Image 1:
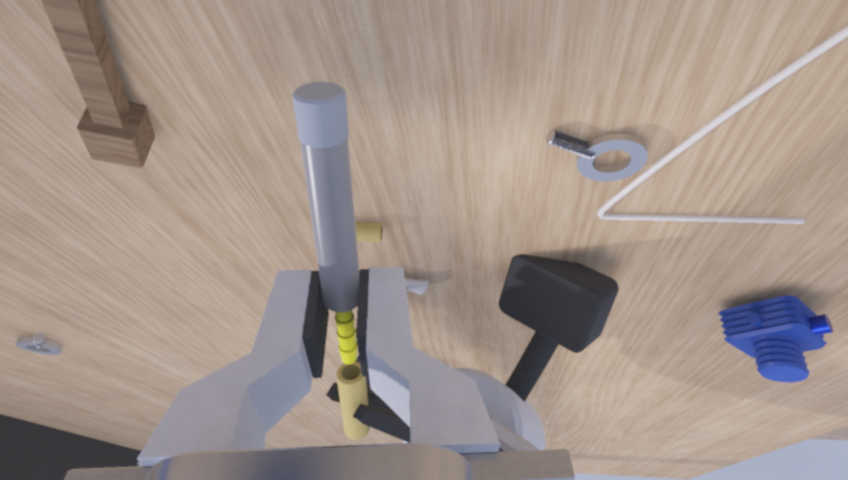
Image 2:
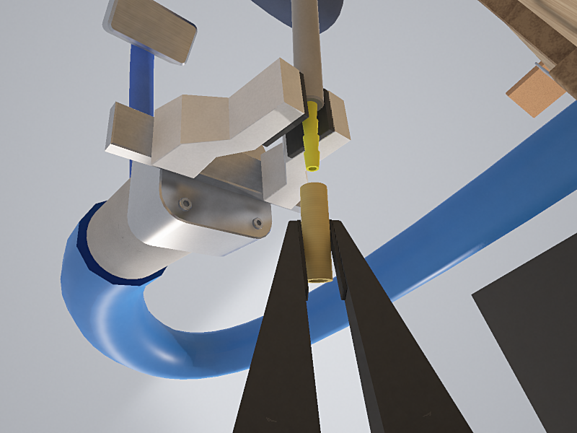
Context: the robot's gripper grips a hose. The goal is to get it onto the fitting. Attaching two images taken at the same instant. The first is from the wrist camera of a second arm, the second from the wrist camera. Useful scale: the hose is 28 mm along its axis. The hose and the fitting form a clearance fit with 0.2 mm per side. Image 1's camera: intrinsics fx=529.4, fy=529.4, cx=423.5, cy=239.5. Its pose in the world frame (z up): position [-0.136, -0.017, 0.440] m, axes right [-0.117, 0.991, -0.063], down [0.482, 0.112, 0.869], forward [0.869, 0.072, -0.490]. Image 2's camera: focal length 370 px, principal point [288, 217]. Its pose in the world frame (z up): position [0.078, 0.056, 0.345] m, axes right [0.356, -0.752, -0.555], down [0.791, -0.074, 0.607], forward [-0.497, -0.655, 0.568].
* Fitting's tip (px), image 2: [312, 168]
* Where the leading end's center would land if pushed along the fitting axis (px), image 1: [349, 358]
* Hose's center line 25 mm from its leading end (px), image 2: [317, 268]
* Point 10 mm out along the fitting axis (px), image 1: [351, 380]
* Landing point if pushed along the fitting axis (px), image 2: [312, 168]
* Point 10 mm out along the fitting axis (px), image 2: [314, 198]
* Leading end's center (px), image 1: [350, 372]
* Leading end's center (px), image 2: [313, 187]
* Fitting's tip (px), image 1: [349, 358]

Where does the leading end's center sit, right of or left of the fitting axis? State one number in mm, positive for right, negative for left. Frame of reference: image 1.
0.0
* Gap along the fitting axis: 6.2 mm
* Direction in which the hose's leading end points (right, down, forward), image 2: [-0.02, -0.95, 0.32]
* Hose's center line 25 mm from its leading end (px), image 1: [356, 421]
